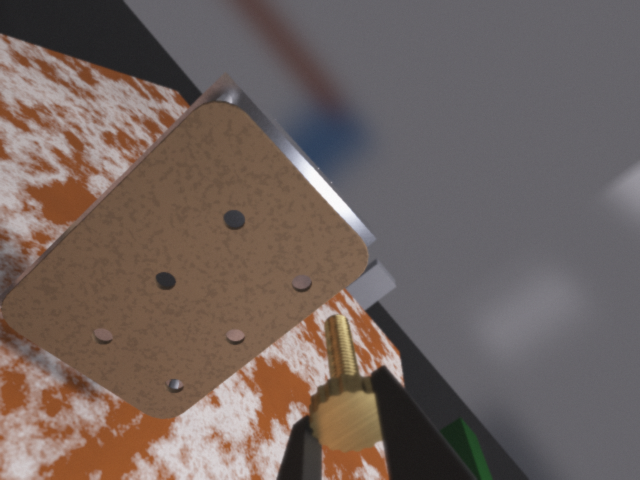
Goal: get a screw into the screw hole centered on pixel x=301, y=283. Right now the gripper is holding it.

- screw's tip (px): x=336, y=324
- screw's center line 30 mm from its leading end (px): x=348, y=399
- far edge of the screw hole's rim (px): x=303, y=292
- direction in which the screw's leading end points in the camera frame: [-0.06, -0.42, 0.90]
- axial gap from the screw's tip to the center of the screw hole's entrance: 54.0 mm
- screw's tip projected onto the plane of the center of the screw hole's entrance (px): x=320, y=246
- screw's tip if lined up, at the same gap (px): x=310, y=370
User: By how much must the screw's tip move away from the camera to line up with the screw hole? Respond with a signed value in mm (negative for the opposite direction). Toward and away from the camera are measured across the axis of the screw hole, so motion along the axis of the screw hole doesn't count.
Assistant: 16.2
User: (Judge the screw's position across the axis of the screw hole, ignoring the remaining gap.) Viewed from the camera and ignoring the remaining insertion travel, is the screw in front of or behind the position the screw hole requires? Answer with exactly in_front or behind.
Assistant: in_front
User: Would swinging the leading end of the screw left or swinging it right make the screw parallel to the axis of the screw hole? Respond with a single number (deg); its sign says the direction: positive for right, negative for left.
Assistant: -2
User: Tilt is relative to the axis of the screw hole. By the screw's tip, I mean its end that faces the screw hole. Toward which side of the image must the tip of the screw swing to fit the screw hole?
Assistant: Left
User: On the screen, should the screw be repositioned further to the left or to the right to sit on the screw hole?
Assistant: It should be repositioned further to the left.
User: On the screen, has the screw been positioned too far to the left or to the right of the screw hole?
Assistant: It has been positioned too far to the right.
